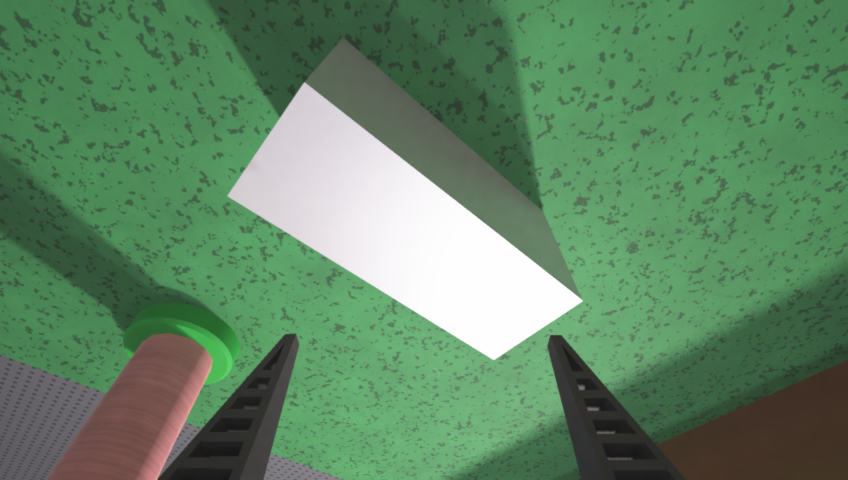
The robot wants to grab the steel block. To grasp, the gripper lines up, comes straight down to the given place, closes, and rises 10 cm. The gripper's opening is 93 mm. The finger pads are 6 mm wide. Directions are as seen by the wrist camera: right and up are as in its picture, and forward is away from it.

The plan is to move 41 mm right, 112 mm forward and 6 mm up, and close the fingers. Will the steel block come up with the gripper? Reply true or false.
false
